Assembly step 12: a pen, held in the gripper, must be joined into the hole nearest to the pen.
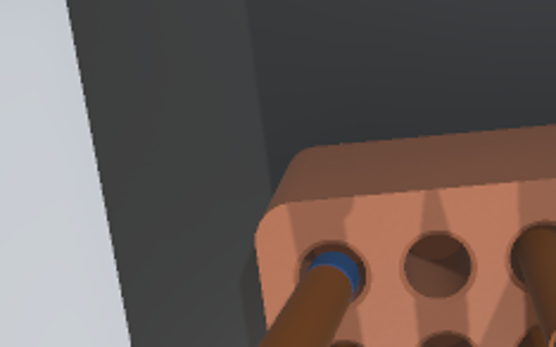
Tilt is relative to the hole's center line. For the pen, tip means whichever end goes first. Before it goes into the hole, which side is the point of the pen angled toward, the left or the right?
It's angled toward the right.
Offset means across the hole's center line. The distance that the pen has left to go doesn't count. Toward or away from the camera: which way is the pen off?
Toward the camera
